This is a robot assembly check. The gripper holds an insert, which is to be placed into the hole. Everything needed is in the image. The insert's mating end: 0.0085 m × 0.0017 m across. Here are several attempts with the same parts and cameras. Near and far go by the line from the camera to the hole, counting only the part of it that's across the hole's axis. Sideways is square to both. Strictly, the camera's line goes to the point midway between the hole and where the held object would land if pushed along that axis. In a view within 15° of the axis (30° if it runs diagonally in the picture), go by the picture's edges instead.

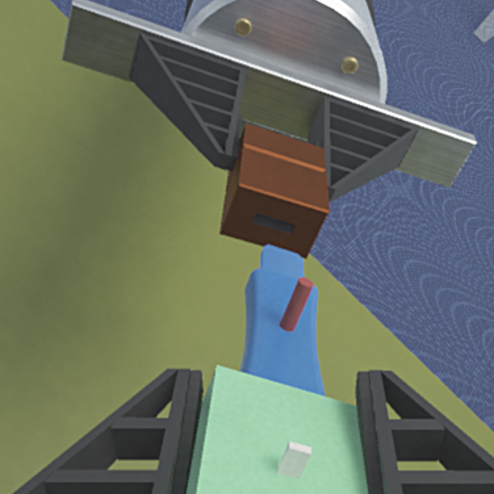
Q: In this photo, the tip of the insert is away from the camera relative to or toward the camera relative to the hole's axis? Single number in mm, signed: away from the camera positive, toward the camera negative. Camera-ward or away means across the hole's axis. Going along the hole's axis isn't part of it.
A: -5.2
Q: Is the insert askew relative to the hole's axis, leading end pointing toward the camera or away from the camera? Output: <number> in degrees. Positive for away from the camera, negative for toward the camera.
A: 10.8
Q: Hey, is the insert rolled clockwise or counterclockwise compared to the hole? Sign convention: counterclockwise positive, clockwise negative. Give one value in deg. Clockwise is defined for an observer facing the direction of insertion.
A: 0.0
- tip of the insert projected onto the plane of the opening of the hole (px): (282, 205)
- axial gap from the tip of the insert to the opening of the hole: 17.2 mm

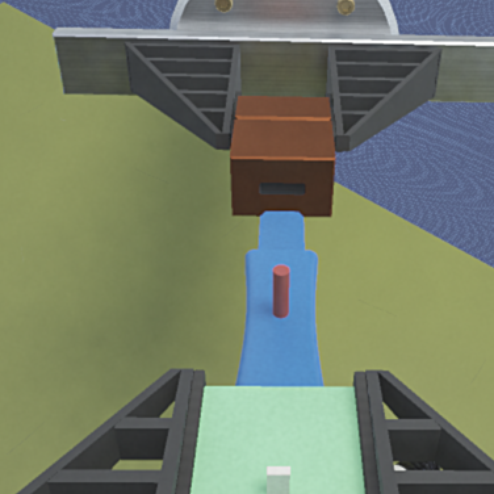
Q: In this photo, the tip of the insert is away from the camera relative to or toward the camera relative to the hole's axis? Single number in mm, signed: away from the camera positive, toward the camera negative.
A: 0.0
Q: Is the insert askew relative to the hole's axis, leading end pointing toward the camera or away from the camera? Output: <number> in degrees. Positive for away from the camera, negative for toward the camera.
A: 0.0
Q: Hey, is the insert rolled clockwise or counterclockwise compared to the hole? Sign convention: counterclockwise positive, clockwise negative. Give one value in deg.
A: 0.0
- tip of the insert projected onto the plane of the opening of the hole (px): (282, 188)
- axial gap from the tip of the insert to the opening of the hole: 9.4 mm

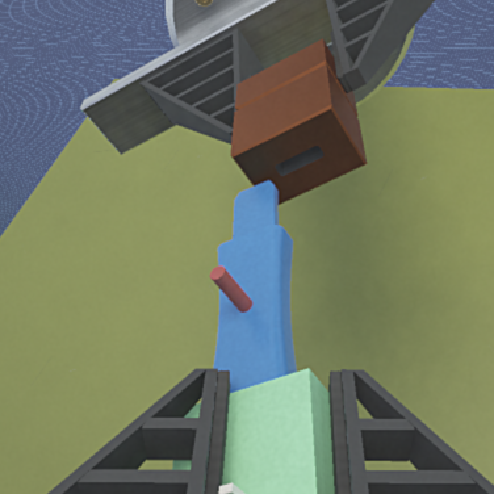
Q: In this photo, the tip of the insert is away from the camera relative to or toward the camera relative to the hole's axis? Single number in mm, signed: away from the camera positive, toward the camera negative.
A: 5.3
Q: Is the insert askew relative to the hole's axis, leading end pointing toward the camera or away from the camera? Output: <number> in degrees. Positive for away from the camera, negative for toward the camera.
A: -4.2
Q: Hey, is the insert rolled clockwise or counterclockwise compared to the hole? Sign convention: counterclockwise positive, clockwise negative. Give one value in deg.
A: -3.2
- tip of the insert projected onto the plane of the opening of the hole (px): (256, 183)
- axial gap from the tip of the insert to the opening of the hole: 1.7 mm

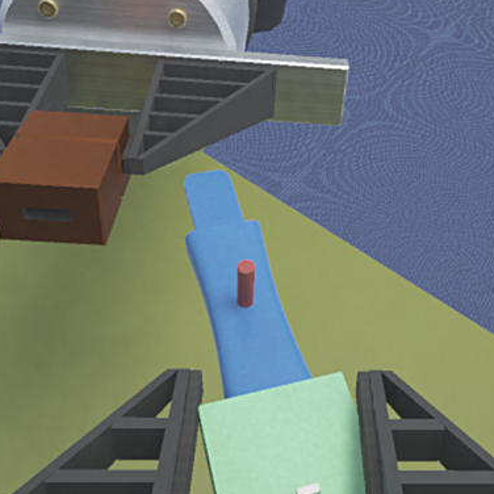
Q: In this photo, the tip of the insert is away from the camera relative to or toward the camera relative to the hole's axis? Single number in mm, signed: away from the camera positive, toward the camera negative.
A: -23.9
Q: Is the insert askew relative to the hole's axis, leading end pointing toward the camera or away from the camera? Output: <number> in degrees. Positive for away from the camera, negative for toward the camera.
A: -5.4
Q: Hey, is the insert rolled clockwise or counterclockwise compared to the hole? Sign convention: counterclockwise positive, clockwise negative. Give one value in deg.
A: 2.3
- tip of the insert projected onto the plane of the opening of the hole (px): (206, 164)
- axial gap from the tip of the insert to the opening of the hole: 3.6 mm

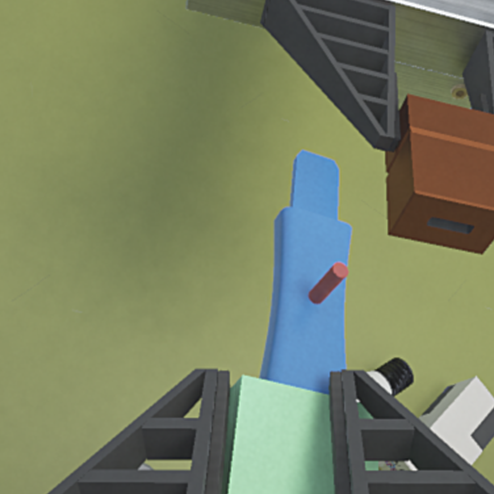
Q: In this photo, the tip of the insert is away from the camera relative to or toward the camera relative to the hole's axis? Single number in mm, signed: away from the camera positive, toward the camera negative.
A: -21.8
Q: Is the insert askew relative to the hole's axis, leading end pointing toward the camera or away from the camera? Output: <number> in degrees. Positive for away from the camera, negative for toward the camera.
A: -2.4
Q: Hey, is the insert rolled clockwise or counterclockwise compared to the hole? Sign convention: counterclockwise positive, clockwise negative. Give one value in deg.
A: -9.0
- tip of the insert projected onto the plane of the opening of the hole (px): (317, 156)
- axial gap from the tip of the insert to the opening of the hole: 0.2 mm

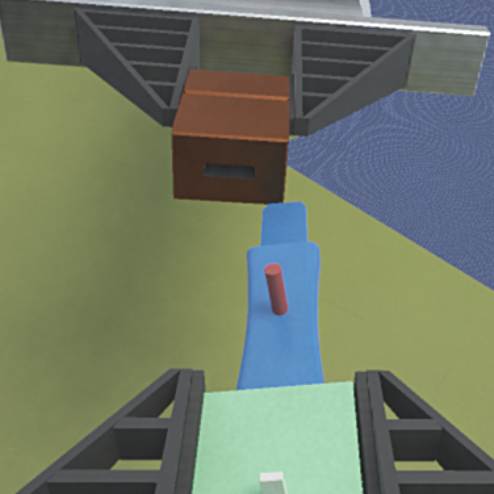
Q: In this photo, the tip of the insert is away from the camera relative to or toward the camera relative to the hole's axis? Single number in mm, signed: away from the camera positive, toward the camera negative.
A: 6.8
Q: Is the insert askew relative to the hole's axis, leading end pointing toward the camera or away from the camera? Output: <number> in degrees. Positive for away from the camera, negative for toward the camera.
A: -2.5
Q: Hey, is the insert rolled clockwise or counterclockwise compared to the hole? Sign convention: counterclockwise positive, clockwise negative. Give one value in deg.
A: 11.3
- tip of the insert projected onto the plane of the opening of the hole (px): (284, 204)
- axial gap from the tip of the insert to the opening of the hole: 0.2 mm

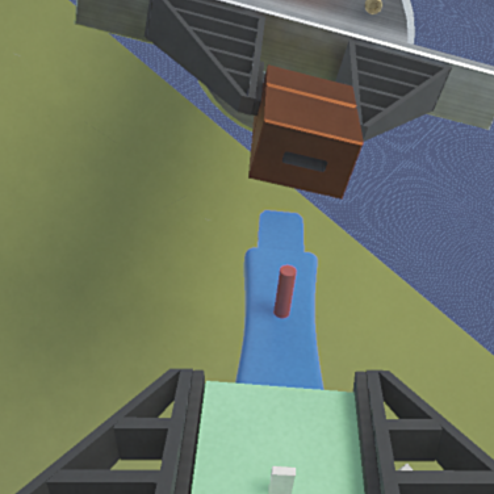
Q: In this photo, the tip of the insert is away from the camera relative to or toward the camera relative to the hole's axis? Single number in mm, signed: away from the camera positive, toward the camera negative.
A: 2.9
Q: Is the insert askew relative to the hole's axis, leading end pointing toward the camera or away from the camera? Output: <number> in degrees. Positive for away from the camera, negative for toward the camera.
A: 0.0
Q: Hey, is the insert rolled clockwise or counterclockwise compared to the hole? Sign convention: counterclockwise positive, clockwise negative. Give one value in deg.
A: 8.1
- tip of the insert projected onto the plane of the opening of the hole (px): (281, 173)
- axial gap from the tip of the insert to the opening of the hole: 15.5 mm

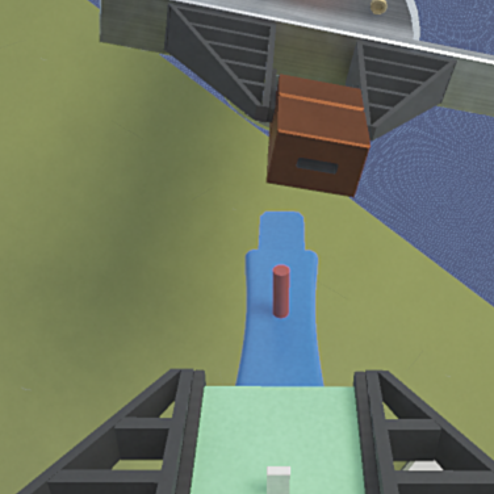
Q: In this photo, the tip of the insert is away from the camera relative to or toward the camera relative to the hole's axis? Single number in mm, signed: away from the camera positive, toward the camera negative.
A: -4.7
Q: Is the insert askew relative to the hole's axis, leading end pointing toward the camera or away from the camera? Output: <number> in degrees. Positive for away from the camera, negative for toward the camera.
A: 1.9
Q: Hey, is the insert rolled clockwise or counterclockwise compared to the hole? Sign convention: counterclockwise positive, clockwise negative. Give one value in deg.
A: 10.2
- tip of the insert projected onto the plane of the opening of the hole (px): (283, 148)
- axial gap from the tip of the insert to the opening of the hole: 25.1 mm
